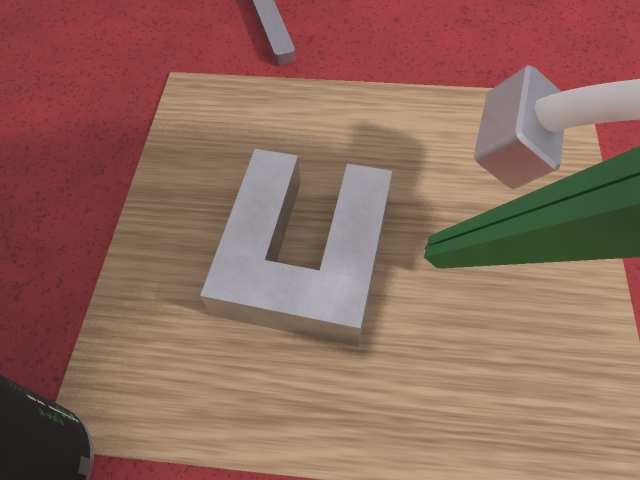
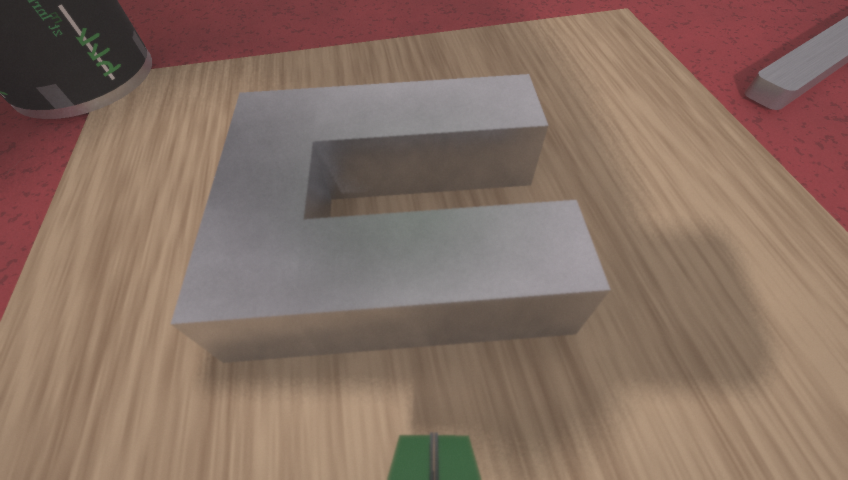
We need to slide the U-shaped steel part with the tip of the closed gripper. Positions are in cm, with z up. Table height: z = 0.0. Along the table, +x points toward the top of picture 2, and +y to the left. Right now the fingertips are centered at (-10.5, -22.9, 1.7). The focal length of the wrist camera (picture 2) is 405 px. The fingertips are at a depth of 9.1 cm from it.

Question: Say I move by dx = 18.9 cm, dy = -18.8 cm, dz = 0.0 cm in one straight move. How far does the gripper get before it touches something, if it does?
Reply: About 4.2 cm

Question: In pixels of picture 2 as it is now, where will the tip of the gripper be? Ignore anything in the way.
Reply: (819, 12)

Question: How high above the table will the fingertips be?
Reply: 1.7 cm

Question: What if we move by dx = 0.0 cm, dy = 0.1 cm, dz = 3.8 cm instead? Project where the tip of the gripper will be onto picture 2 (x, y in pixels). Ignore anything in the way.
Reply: (424, 424)

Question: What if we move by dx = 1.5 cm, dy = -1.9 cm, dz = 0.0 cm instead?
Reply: (513, 389)

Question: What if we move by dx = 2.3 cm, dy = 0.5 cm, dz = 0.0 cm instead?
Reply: (411, 354)

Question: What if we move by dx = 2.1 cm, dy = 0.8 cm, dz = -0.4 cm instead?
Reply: (402, 368)
